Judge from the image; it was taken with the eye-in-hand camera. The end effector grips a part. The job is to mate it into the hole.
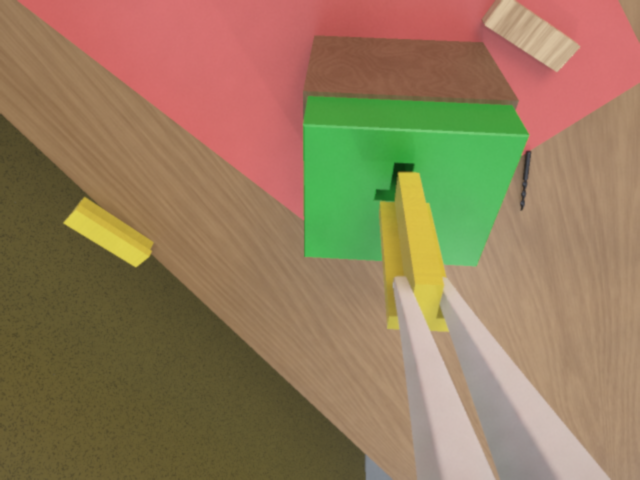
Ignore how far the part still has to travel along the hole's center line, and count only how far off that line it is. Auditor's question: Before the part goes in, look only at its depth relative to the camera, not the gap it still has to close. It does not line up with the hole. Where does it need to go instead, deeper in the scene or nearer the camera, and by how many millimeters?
Deeper in the scene, 2.8 mm

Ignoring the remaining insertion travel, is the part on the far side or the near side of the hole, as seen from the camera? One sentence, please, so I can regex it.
It is on the near side.

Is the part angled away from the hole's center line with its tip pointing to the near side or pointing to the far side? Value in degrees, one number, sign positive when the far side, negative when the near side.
4

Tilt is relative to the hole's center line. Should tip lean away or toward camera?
toward

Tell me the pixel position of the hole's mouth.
(400, 183)

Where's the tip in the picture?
(405, 194)

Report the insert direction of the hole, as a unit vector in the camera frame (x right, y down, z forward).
[0.06, -0.69, 0.72]

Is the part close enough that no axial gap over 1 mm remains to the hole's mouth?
no

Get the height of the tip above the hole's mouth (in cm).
1.37 cm

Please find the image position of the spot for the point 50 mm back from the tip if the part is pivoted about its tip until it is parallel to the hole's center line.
(415, 262)

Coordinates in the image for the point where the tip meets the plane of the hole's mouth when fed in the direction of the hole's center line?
(403, 178)
